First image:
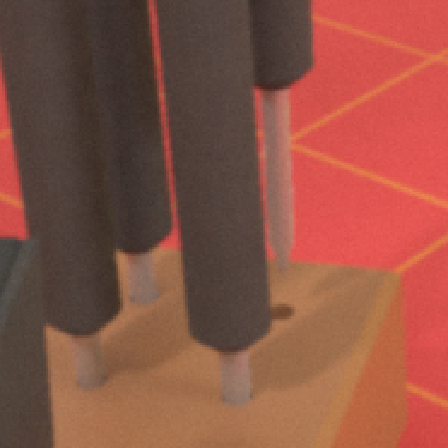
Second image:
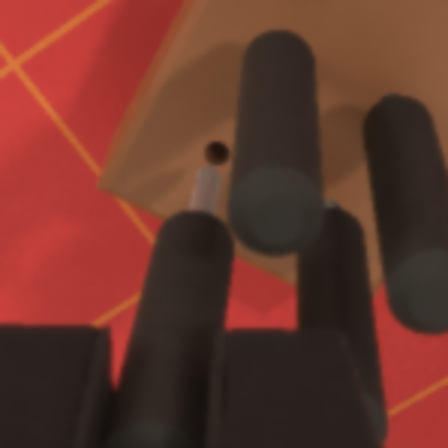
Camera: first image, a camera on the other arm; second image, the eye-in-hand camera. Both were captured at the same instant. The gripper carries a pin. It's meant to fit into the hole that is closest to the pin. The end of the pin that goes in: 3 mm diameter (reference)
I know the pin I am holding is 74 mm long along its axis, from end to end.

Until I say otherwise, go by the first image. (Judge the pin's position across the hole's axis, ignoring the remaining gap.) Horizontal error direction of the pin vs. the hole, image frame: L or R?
R
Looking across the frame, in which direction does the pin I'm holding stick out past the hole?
To the right.
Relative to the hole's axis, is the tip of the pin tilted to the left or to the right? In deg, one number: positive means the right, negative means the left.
-1.1
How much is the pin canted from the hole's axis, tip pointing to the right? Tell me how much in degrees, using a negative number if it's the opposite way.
-1.1
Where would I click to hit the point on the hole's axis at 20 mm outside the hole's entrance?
(269, 160)
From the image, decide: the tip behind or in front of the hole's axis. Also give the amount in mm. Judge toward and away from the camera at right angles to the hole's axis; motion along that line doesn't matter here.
0 mm
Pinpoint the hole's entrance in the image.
(280, 312)
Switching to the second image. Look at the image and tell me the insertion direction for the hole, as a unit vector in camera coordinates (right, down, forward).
[0.00, -0.44, 0.90]
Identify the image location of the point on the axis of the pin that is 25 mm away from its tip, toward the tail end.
(195, 242)
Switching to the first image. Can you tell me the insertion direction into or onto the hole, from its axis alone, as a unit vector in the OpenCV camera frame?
[0.02, 0.86, 0.51]
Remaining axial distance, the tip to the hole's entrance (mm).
6 mm
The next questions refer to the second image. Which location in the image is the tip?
(210, 166)
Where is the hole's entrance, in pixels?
(217, 153)
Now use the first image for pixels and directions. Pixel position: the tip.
(282, 272)
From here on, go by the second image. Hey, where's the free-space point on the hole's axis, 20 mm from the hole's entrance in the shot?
(209, 212)
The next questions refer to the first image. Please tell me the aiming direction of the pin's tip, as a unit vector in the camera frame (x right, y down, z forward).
[0.00, 0.85, 0.53]
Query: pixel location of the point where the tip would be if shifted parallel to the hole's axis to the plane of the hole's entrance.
(285, 313)
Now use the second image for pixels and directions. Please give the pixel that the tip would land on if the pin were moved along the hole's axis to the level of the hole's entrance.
(212, 150)
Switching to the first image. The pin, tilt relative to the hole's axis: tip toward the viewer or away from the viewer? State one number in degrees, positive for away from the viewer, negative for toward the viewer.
1.0
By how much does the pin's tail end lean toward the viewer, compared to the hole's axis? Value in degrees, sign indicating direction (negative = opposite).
1.0
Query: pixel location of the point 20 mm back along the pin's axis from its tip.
(275, 118)
